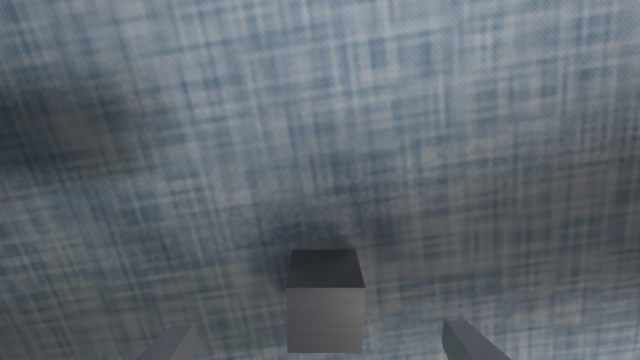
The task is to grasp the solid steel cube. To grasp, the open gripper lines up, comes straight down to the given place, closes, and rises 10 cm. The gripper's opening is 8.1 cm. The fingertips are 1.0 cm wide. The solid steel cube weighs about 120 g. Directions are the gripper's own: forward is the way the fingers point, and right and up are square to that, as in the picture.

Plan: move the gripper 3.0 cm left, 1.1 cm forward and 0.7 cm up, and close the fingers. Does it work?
No

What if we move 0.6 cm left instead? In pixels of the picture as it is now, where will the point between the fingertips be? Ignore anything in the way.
(301, 332)

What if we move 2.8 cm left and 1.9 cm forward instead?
(247, 297)
